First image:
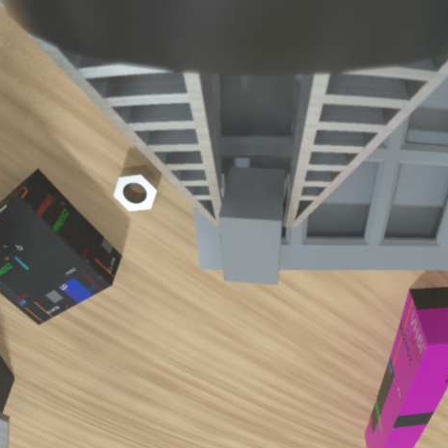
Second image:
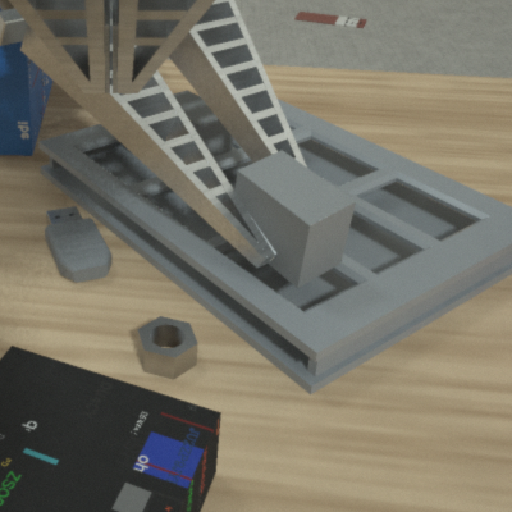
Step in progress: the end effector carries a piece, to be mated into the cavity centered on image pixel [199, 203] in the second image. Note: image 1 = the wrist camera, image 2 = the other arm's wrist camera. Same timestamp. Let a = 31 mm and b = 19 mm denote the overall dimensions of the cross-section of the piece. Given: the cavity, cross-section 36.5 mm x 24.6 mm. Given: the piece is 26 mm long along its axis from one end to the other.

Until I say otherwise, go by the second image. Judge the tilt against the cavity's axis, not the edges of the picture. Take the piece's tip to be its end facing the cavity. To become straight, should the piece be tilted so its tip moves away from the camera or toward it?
It should be tilted so its tip moves toward the camera.
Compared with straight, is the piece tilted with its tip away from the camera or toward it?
It's tilted with its tip away from the camera.
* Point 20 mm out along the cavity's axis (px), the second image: [202, 154]
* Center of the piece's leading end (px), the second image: [284, 247]
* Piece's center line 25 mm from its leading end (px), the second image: [294, 187]
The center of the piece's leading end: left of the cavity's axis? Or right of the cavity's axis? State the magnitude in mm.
Right, 30 mm
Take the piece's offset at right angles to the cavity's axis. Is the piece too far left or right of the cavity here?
right
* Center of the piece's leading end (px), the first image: [257, 201]
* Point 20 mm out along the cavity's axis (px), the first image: [256, 111]
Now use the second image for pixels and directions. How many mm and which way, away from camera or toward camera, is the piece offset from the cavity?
29 mm toward the camera.
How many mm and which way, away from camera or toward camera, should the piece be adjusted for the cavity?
29 mm away from the camera.
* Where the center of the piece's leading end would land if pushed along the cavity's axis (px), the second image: [282, 257]
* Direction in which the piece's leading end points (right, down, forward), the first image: [0.08, -0.74, 0.66]
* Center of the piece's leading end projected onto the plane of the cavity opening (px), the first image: [257, 195]
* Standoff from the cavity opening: 4 mm
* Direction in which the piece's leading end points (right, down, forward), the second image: [-0.01, 0.81, 0.59]
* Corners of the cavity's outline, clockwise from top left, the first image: [217, 35], [297, 36], [291, 139], [220, 139]
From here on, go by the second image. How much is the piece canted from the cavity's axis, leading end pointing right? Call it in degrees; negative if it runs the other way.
-2
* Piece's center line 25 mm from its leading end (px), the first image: [250, 252]
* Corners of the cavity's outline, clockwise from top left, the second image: [142, 191], [193, 173], [258, 215], [205, 237]
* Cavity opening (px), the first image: [256, 89]
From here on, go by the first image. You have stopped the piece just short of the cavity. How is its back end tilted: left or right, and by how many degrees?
Left, 5°
